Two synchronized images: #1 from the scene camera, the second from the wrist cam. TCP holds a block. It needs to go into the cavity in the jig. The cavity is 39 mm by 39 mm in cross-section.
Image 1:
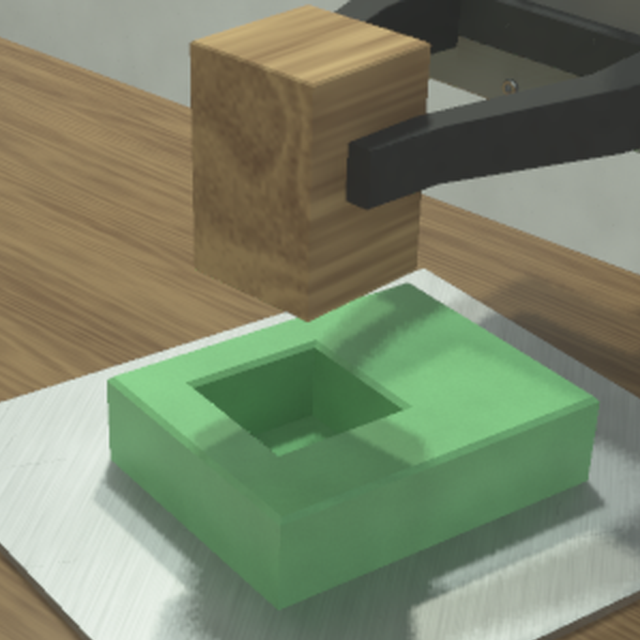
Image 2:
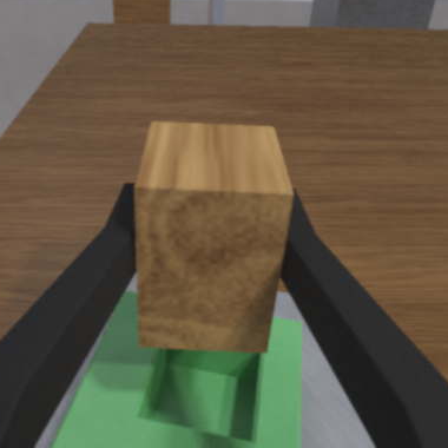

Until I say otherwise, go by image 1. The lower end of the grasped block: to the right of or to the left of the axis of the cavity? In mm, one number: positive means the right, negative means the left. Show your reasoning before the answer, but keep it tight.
Lower end at (305, 271), cavity at (298, 394)
Gap along the axis ≈ 36.0 mm
Pushed straight in, it lands at (301, 397)
Its miss has a component of 3.5 px to the right
Scale that way ≈ 3.91 px/mm
Offset = 3.5 / 3.91 = 0.9 mm
Answer: +0.9

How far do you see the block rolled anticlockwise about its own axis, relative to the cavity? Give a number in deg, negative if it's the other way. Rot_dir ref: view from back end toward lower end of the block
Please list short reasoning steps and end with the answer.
Across its lower end, its midline runs from (251, 247) to (361, 296)
Matched to the cavity, that would run from (262, 243) to (351, 300)
So it's rolled about 10° anticlockwise
Answer: +10

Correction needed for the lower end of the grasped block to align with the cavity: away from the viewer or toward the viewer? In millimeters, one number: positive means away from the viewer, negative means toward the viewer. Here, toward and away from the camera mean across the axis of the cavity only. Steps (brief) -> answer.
Image 1: lower end at (305, 271), cavity at (298, 394)
Image 2: lower end at (203, 303), cavity at (204, 376)
Let g be the gap along the axis, d the offset away from image 1's camera, and s the offset to the right in image 1
s ≈ 0.9 mm
In image 1 it looks 30.0 mm out along the axis: 0.86 g + 0.51 d = 30.0
In image 2 it looks 22.0 mm out along the axis: 0.6 g - 0.56 d - 0.57 s = 22.0
Solving: g = 35.9 mm, d = -1.7 mm
Answer: +1.7

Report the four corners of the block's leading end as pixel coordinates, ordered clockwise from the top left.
(197, 270), (303, 225), (413, 272), (307, 322)

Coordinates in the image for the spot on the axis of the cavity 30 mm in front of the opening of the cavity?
(301, 290)

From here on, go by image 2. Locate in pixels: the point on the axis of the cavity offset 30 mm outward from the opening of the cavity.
(207, 318)

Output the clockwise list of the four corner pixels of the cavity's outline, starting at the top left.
(166, 326), (261, 344), (252, 439), (137, 413)

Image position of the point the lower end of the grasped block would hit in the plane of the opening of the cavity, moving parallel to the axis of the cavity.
(199, 374)
